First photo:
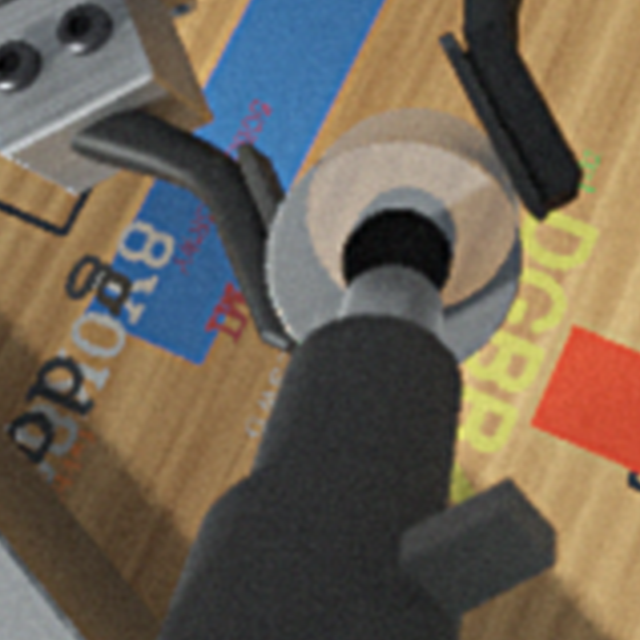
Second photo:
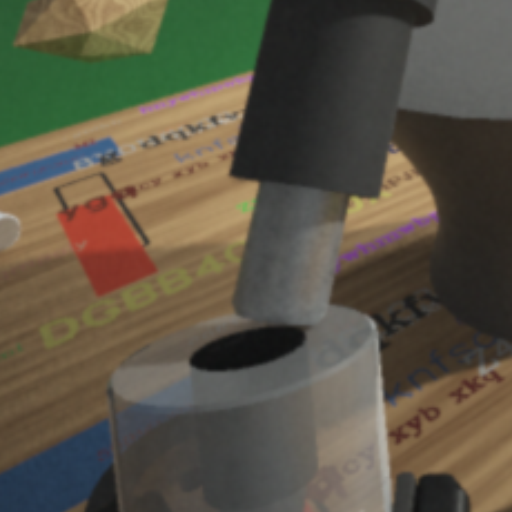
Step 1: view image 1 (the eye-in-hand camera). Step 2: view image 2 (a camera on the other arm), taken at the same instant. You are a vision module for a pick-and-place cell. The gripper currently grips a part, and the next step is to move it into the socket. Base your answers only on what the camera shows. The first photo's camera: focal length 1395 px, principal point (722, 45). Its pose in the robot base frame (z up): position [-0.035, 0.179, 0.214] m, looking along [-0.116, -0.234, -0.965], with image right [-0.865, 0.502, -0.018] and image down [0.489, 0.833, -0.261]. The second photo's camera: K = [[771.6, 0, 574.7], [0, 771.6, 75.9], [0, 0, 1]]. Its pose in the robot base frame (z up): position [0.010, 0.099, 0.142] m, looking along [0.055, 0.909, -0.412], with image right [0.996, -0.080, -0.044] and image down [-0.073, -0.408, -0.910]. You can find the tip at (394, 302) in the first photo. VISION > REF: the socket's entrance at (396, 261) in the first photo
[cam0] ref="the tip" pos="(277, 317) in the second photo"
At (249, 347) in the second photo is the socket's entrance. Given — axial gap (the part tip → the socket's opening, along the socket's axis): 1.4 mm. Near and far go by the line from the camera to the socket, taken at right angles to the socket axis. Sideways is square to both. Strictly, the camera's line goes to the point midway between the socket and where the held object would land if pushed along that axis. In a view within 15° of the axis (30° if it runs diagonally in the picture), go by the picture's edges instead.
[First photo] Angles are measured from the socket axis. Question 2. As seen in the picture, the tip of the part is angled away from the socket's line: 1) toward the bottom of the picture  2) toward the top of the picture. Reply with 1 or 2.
2
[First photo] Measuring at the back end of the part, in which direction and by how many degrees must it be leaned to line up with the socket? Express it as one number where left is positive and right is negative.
-4°
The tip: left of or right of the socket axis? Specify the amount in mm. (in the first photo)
left, 0.1 mm
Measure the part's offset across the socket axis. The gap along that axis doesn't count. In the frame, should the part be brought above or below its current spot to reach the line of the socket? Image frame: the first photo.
Above
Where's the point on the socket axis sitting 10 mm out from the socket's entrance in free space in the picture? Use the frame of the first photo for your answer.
(387, 287)
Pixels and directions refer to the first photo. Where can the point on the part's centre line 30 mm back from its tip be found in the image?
(333, 557)
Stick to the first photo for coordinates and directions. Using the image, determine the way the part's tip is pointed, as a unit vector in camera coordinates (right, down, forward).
[-0.08, -0.39, 0.92]
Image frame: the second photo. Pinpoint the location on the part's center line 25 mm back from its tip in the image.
(335, 54)
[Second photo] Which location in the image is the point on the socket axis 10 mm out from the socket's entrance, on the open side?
(238, 235)
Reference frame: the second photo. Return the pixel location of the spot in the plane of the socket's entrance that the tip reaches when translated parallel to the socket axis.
(278, 333)
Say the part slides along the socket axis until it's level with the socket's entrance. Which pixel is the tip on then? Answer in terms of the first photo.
(396, 298)
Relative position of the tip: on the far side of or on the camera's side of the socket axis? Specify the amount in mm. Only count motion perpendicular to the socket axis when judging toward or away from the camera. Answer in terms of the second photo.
far side, 2.1 mm
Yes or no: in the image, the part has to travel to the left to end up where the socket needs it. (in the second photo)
Yes
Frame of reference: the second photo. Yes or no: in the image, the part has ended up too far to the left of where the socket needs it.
No
